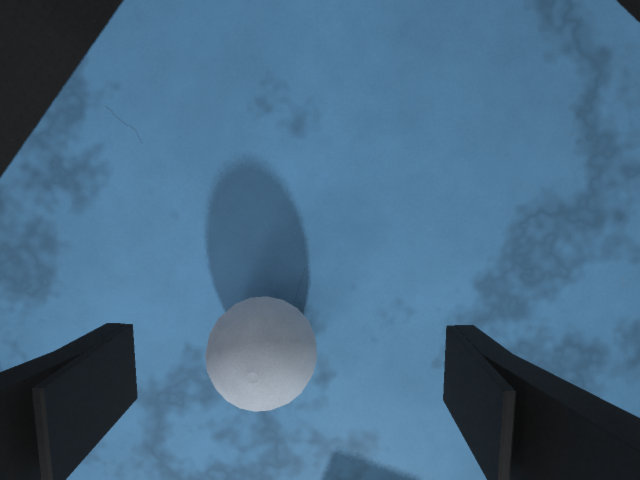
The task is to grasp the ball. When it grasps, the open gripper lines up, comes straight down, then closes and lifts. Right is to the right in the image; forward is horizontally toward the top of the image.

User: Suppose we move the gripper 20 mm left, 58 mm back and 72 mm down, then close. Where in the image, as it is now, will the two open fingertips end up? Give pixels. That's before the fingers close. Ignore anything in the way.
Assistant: [172, 409] and [354, 410]

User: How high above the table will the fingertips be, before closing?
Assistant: 35 mm

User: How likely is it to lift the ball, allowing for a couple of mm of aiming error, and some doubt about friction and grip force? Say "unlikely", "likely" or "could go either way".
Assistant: unlikely
